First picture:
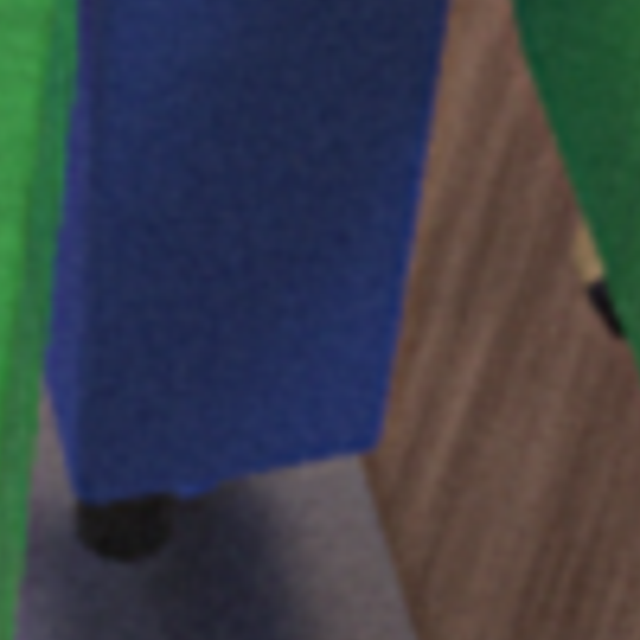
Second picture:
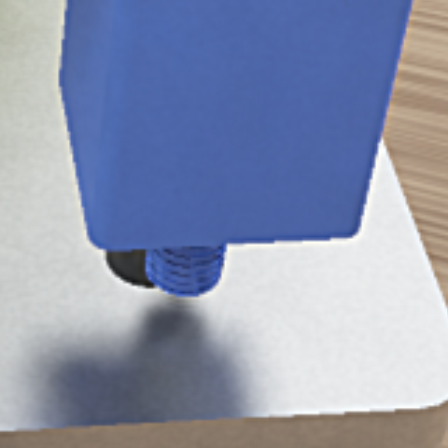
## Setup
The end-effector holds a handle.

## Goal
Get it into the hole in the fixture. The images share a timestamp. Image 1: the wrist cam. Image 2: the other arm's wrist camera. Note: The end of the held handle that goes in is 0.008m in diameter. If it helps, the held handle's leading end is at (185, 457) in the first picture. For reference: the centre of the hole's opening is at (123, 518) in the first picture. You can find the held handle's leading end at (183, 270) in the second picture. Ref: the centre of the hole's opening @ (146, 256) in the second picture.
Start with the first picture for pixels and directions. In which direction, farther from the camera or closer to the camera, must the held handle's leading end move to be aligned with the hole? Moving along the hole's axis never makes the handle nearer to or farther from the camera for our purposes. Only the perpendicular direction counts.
Closer
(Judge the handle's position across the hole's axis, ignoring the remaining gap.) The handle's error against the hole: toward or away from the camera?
Away
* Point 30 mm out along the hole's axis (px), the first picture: (138, 323)
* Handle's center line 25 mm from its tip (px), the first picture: (201, 291)
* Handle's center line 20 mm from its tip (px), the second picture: (206, 125)
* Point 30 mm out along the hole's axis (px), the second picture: (175, 40)
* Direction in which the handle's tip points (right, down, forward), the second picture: [-0.01, 0.73, 0.68]
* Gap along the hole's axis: 4.2 mm
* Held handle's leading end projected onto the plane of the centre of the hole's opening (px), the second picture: (178, 297)
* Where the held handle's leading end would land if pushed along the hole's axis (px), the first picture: (183, 482)
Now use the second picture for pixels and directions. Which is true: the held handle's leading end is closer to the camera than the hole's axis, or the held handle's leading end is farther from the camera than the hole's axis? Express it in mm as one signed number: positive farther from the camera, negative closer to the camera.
-4.9
